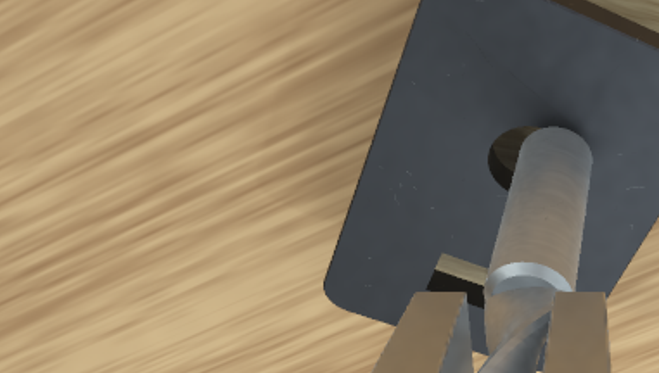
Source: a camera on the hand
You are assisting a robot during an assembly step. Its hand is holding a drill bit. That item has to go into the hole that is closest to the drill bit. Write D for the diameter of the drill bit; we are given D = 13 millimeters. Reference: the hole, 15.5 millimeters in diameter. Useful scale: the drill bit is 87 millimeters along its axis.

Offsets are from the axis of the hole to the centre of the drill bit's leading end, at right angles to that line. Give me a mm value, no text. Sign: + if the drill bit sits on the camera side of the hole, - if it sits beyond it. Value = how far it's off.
2.9
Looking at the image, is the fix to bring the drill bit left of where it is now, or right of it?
The fix is to bring it left.
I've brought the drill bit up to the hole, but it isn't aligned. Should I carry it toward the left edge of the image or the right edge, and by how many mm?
The left edge, 4.5 mm
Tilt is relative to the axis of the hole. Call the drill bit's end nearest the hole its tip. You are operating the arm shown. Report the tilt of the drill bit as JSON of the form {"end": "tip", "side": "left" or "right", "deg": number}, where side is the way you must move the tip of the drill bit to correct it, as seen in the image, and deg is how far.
{"end": "tip", "side": "left", "deg": 2.5}
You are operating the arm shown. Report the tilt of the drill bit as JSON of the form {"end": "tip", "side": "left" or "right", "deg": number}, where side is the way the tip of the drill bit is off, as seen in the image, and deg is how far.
{"end": "tip", "side": "right", "deg": 2.5}
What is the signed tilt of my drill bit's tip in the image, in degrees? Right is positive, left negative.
2.5°
